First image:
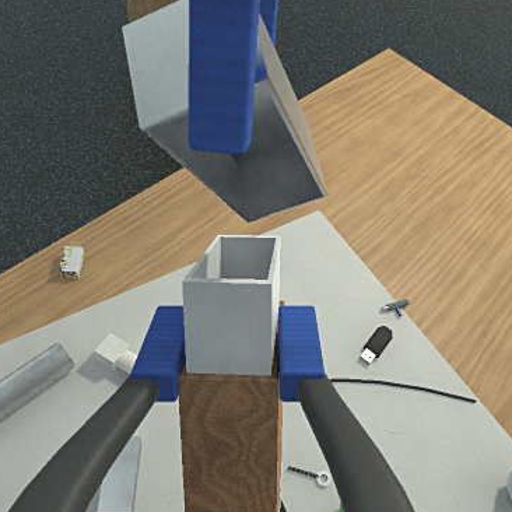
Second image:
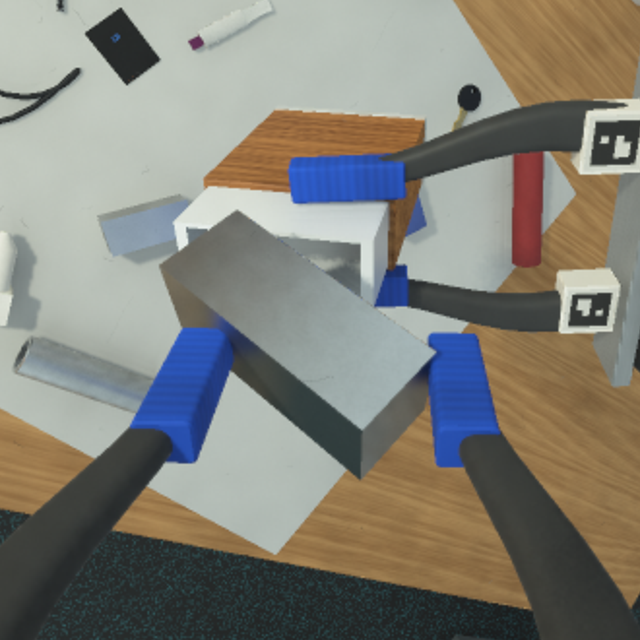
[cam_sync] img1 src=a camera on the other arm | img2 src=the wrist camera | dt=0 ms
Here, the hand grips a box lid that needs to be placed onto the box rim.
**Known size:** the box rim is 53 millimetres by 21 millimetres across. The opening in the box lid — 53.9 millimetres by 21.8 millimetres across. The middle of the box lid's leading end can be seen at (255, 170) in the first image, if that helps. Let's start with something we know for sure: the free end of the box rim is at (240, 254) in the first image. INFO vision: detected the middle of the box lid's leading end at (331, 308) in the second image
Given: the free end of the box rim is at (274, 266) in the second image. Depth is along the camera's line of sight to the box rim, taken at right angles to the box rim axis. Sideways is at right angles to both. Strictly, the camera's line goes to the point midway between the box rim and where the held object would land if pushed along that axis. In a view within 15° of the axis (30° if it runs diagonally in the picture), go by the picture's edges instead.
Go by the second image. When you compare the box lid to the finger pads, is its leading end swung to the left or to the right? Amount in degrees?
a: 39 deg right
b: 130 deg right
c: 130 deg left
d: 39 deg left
a
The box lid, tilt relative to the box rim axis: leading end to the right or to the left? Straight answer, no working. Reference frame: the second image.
right
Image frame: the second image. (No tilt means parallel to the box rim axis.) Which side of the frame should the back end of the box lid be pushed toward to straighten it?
Right
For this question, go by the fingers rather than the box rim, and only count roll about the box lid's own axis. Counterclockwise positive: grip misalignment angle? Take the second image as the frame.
-2°
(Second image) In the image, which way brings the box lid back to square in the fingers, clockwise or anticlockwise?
anticlockwise
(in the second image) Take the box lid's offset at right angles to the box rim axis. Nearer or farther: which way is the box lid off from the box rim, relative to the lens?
Nearer
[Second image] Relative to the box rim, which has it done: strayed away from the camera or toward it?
toward
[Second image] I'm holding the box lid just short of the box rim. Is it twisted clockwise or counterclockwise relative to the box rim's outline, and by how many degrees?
Clockwise, 11 degrees.
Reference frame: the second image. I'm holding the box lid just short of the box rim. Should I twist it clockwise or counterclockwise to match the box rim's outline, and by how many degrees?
Counterclockwise, 11 degrees.
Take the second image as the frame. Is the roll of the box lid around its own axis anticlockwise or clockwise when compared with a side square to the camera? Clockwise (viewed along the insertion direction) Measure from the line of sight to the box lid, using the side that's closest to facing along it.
anticlockwise
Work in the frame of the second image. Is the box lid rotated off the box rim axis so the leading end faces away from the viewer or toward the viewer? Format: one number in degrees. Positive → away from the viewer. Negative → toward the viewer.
-29
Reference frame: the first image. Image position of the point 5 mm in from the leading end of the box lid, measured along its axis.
(250, 150)
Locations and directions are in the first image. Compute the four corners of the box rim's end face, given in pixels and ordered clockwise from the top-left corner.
(218, 234), (280, 235), (272, 284), (182, 281)
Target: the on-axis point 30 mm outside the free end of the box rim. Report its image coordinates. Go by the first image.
(239, 145)
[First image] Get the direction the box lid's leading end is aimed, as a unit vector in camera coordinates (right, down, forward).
[0.22, 0.94, -0.24]
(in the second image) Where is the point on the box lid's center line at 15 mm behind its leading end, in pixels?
(283, 351)
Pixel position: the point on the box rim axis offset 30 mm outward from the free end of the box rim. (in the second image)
(233, 332)
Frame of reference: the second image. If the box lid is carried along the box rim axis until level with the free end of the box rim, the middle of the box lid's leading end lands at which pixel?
(354, 254)
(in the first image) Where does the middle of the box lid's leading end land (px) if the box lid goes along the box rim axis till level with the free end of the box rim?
(255, 277)
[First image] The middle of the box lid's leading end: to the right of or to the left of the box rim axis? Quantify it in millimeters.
3.9 mm right
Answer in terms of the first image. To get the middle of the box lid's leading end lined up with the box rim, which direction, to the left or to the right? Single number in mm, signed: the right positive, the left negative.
-3.9
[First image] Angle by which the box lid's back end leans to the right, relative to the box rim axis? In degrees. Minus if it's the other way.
-12
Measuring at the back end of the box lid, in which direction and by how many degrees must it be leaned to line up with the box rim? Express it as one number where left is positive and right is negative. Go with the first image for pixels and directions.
-12°
